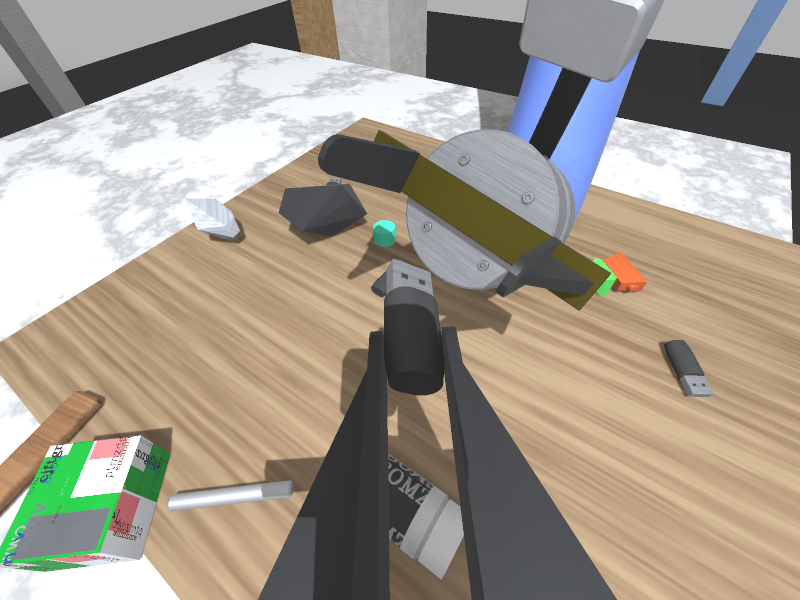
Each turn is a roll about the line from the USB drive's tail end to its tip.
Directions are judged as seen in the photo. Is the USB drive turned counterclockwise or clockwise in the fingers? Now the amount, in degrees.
clockwise, 31 degrees
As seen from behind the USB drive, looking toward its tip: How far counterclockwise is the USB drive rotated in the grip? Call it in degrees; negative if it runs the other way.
-31
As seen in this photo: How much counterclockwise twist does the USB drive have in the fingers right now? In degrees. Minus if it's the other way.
-31
